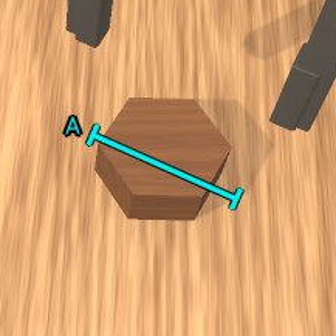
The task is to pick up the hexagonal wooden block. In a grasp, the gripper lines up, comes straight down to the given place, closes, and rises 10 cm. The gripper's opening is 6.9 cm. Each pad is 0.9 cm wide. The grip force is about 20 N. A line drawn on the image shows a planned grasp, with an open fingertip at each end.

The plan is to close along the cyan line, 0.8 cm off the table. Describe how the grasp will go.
It's held firmly, and lifts cleanly.
